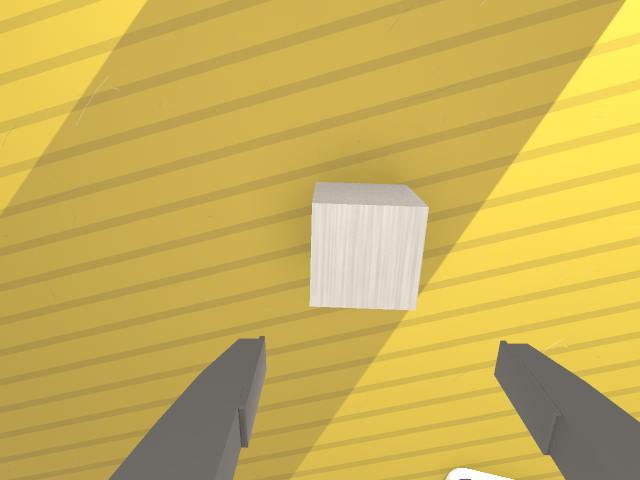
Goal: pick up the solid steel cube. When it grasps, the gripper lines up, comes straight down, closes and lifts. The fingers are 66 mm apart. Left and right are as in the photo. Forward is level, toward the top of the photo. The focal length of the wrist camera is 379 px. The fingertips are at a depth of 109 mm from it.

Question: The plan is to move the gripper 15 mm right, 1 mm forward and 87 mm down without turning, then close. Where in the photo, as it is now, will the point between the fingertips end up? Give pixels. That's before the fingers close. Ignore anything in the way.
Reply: [388, 248]

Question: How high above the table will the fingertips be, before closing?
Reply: 32 mm

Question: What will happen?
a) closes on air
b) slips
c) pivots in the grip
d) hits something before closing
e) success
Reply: d
